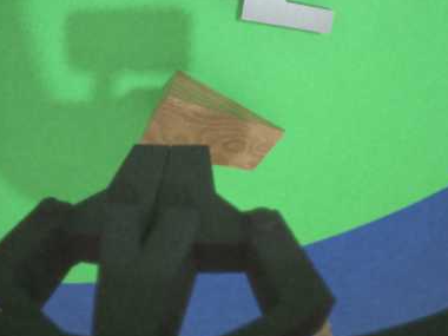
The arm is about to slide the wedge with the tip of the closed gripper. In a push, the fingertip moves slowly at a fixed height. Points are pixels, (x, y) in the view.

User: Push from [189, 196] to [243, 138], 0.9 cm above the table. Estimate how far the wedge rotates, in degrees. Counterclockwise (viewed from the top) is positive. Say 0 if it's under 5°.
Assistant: 32
